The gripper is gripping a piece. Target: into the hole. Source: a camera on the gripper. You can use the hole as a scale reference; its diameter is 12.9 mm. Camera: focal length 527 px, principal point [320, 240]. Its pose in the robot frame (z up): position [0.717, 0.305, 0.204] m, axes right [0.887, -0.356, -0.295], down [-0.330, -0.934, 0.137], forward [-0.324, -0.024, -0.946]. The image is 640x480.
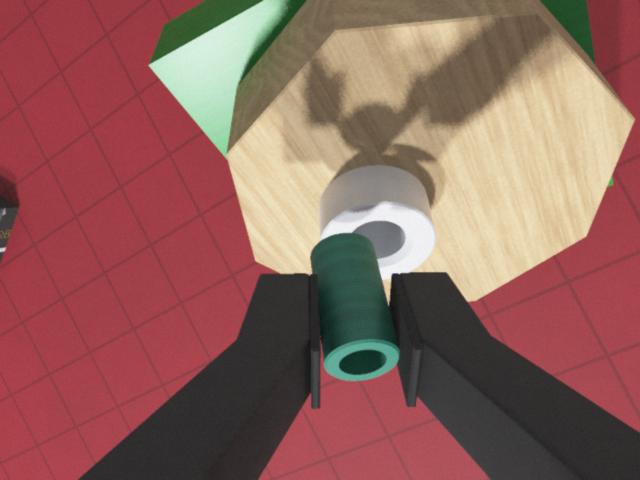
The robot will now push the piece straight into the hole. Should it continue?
No. Tilt the piece's back end 5° left, pivoting on its tip. Shift the piece 7.4 mm right and 11.6 mm away from the camera. Then guide it straight in.

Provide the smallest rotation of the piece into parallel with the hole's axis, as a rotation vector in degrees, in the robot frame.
[-2, -3, -3]

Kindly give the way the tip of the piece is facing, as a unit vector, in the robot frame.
[-0.08, 0.70, -0.71]

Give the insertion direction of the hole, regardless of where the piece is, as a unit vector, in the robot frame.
[0.00, 0.68, -0.73]

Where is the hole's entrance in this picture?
[377, 245]

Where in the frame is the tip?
[342, 255]

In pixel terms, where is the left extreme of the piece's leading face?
[310, 260]

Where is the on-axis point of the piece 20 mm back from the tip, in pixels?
[359, 344]

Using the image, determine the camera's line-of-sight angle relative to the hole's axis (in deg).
48°

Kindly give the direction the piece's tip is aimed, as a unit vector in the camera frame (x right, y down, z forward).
[-0.11, -0.72, 0.68]

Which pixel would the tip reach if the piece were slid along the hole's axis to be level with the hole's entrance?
[339, 211]

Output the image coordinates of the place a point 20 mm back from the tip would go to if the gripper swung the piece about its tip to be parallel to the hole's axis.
[348, 345]
